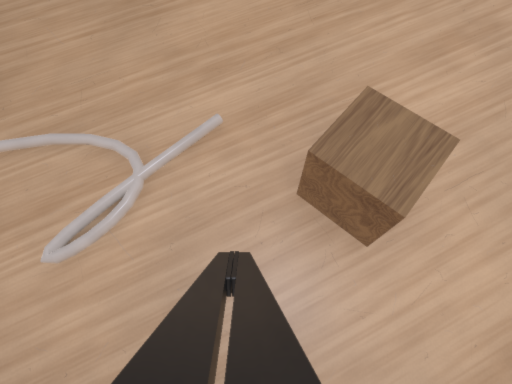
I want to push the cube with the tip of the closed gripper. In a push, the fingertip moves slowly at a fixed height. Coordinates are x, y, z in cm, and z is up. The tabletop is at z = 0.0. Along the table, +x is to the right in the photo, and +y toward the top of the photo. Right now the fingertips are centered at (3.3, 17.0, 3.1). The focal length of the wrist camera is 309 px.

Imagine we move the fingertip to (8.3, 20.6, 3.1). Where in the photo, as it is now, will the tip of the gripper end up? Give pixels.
(350, 177)

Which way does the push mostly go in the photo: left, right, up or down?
right

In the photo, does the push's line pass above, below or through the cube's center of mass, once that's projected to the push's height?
Through it

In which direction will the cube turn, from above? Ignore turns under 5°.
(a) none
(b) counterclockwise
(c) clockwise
a

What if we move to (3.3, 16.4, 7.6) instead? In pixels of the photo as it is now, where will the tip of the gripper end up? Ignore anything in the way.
(221, 248)

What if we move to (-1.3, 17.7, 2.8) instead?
(129, 244)

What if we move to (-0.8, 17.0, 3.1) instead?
(133, 259)
